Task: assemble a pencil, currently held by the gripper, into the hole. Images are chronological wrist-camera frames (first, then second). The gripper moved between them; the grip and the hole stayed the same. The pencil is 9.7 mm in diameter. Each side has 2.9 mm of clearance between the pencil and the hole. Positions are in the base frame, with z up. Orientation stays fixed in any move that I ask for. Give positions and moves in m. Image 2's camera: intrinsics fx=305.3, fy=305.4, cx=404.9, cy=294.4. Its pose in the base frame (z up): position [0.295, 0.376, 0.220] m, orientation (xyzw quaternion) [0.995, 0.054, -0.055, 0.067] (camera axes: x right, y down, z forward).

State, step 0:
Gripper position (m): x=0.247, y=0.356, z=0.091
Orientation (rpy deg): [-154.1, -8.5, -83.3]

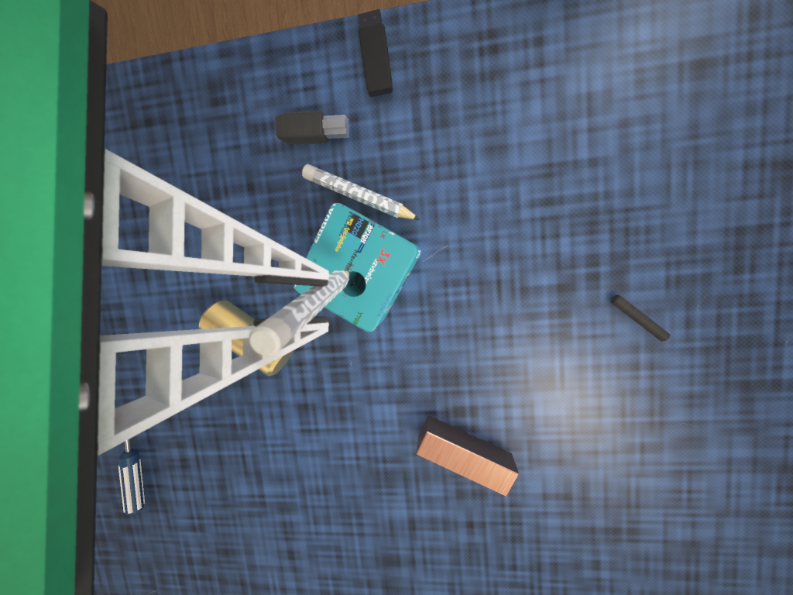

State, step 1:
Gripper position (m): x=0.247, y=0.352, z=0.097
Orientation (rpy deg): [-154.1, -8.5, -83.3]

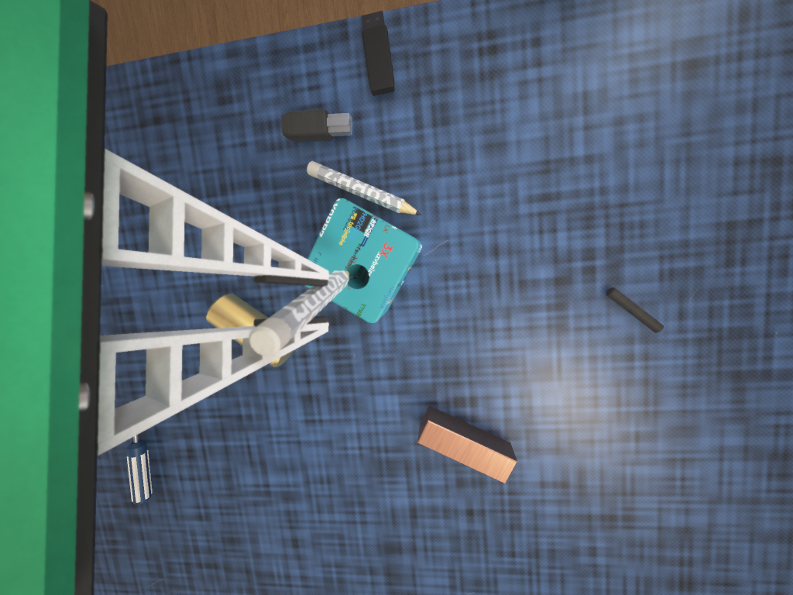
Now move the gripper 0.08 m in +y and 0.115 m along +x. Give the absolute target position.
x=0.362, y=0.432, z=0.097
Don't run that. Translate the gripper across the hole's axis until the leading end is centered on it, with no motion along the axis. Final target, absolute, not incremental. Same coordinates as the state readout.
x=0.246, y=0.348, z=0.097
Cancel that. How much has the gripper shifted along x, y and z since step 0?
x=0.000, y=-0.004, z=0.006
